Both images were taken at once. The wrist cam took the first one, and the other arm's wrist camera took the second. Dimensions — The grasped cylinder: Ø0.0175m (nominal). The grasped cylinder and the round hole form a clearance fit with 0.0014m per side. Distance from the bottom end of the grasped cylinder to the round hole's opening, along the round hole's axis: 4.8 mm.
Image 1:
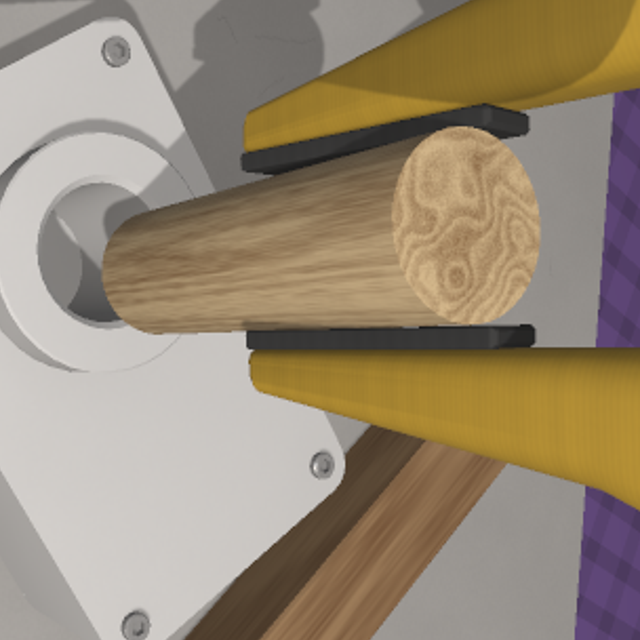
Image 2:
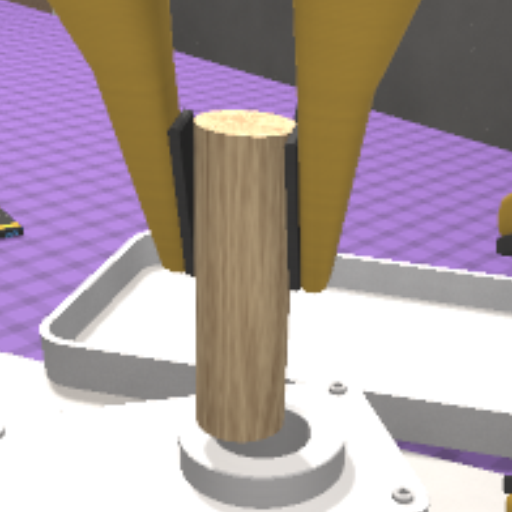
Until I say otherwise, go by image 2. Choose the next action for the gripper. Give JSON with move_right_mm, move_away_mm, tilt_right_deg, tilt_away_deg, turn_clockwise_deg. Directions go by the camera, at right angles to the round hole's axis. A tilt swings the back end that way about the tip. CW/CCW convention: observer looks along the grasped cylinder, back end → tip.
{"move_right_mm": 4.6, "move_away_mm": 4.2, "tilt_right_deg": -2, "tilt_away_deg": -2, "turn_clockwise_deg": 0}
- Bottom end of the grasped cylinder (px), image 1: (157, 272)
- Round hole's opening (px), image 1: (108, 251)
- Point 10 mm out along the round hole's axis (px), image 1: (142, 246)
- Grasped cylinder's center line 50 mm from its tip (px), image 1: (403, 235)
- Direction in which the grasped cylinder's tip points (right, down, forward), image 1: [-0.43, 0.02, 0.90]
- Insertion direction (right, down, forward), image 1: [-0.47, 0.01, 0.88]
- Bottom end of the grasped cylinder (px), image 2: (240, 419)
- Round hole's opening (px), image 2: (263, 427)
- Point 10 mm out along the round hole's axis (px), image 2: (263, 386)
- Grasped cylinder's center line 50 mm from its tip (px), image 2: (245, 171)
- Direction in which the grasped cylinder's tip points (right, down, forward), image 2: [-0.09, 0.85, 0.52]
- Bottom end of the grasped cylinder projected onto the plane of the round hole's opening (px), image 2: (240, 438)
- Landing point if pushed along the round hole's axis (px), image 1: (140, 274)
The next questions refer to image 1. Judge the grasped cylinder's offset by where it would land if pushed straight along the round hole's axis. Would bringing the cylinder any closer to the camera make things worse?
No
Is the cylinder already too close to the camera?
No
